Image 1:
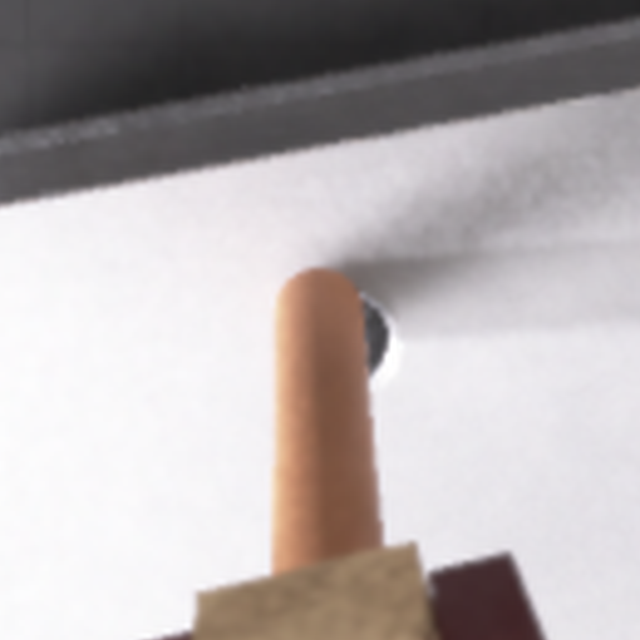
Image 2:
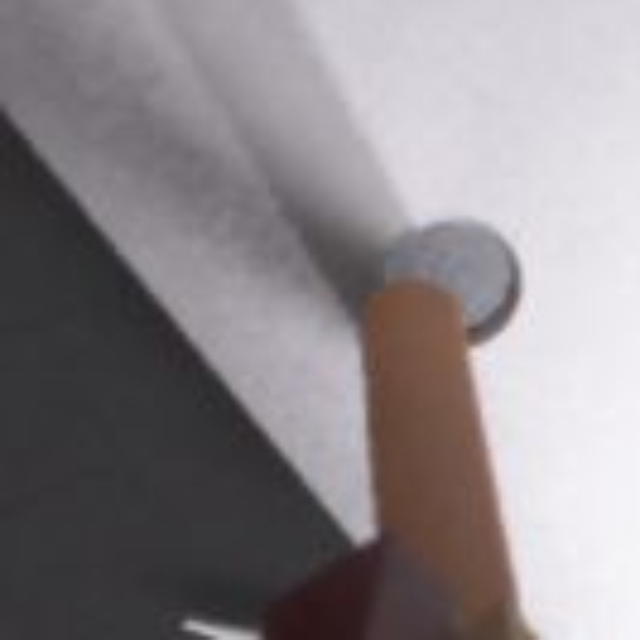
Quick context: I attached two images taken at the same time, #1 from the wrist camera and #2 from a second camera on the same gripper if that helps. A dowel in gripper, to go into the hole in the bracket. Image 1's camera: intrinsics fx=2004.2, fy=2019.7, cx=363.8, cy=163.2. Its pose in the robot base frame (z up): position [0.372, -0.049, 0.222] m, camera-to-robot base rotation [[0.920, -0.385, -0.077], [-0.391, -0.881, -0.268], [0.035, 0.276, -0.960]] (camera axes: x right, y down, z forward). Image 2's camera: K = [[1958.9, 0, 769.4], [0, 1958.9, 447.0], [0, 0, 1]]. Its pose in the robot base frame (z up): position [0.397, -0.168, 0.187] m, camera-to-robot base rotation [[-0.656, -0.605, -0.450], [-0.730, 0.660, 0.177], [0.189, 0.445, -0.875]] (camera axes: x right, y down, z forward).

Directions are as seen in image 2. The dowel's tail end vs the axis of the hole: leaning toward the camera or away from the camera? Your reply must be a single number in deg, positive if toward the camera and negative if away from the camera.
+1
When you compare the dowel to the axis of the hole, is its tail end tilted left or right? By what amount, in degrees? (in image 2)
right, 1°
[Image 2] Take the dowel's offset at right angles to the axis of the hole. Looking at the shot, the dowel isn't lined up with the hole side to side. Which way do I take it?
Right
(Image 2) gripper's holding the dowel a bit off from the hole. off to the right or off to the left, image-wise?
to the left
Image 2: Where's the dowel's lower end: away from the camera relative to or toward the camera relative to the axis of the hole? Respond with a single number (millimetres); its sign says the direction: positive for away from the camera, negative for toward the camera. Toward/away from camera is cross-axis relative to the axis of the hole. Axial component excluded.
+3.5
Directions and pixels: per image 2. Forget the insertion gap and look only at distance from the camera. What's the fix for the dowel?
Move it toward the camera.
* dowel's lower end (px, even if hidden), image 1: (318, 307)
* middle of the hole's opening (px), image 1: (338, 347)
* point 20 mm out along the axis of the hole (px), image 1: (342, 421)
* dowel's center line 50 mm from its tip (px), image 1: (327, 528)
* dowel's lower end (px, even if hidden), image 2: (410, 324)
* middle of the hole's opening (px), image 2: (448, 284)
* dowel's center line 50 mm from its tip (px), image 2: (449, 594)
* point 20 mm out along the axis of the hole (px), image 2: (459, 374)
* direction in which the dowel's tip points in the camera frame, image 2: [-0.21, -0.43, 0.88]
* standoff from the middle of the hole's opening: 0.3 mm
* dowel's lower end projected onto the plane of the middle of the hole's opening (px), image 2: (410, 323)
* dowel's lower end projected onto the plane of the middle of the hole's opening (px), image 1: (318, 306)
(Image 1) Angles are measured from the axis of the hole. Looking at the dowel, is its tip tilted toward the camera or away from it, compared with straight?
toward
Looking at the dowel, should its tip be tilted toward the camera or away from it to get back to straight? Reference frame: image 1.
away
